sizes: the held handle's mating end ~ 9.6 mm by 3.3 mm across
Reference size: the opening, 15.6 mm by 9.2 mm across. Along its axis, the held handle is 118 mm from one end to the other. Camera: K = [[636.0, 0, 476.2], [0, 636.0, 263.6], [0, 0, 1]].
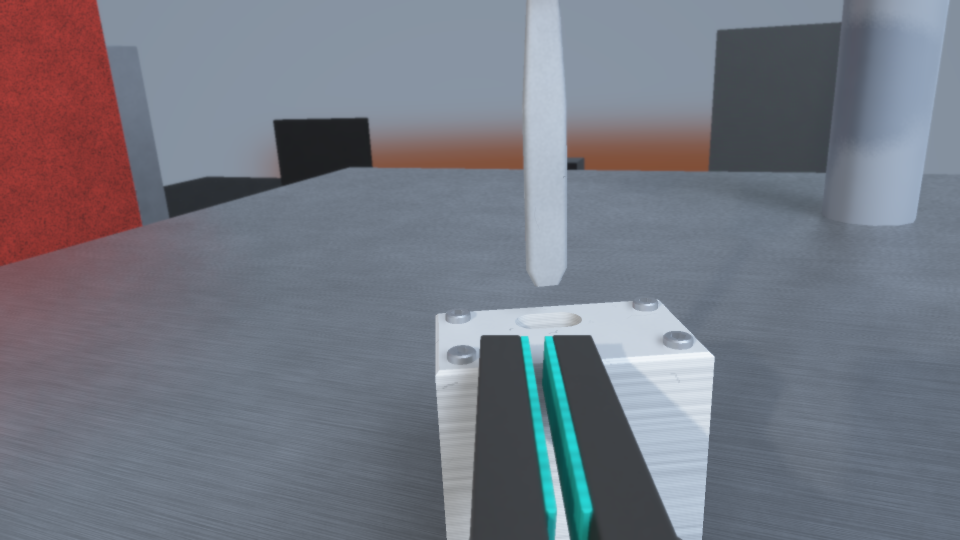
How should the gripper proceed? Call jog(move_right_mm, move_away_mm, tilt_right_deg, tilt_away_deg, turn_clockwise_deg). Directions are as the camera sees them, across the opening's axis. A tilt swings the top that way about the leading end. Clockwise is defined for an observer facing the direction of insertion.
jog(0.3, -1.9, 0, 0, 6)
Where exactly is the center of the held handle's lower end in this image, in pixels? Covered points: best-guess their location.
[546, 284]
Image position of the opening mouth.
[548, 320]
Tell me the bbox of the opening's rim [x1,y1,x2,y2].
[514, 312, 581, 328]
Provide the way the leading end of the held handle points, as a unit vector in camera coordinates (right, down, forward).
[0.05, 0.96, 0.29]
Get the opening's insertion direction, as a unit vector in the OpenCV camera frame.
[0.05, 0.96, 0.29]
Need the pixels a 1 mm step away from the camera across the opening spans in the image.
1.6
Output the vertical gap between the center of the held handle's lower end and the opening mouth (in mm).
8 mm
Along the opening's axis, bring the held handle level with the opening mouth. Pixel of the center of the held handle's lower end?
[547, 317]
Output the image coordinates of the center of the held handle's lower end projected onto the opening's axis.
[547, 287]
